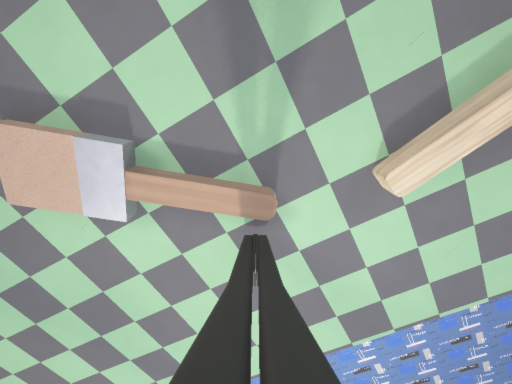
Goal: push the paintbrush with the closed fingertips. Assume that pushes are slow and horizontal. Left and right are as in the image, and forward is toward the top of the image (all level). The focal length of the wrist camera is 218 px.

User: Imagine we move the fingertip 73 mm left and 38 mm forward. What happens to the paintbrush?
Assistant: It slides, and turns counterclockwise by about 10° (seen from above).

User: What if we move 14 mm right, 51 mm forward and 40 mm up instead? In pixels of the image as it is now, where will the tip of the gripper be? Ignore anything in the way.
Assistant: [287, 191]
